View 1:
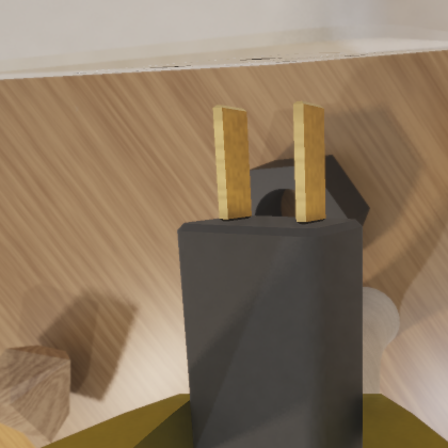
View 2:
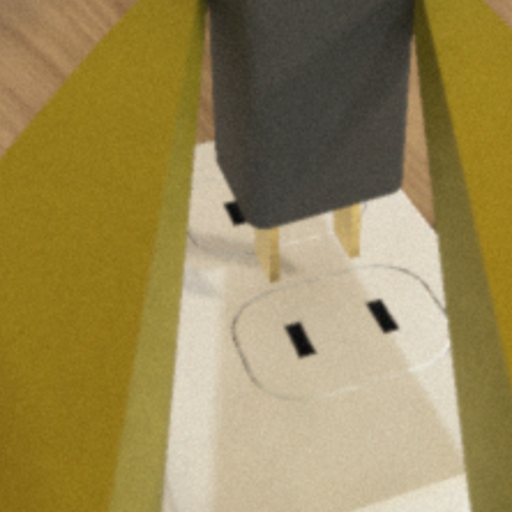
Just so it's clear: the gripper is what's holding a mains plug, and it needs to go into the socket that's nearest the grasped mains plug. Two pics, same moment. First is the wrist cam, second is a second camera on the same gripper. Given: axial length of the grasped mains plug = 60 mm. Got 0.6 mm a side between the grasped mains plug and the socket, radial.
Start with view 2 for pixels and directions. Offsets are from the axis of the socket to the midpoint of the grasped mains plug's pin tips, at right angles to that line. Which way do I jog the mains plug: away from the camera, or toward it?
toward
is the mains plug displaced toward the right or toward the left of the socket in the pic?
toward the left
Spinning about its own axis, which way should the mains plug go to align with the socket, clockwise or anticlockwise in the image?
It should go clockwise.
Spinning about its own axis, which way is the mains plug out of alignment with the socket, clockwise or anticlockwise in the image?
It's out anticlockwise.
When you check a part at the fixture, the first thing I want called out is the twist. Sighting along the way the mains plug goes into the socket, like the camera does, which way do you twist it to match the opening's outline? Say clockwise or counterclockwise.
clockwise
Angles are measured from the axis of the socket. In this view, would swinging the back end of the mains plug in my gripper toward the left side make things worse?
No
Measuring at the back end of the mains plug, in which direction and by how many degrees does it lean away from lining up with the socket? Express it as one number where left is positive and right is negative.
-3.9°
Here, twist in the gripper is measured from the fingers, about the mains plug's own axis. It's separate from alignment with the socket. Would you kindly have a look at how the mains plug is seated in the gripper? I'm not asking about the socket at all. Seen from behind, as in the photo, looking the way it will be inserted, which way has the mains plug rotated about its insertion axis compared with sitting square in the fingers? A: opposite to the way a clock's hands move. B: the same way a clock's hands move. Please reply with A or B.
A
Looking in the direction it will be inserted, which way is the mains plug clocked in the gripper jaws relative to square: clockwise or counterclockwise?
Counterclockwise
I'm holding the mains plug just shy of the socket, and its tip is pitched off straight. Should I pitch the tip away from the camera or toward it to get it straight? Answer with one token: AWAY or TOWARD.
TOWARD
